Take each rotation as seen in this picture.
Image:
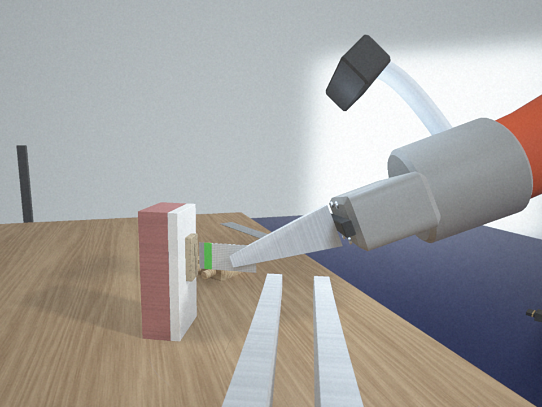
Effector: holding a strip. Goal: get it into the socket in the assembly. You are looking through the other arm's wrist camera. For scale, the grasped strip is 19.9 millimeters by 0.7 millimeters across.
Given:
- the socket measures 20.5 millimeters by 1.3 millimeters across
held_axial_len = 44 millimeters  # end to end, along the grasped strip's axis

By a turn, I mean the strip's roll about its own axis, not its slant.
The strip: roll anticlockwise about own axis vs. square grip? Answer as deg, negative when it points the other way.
7
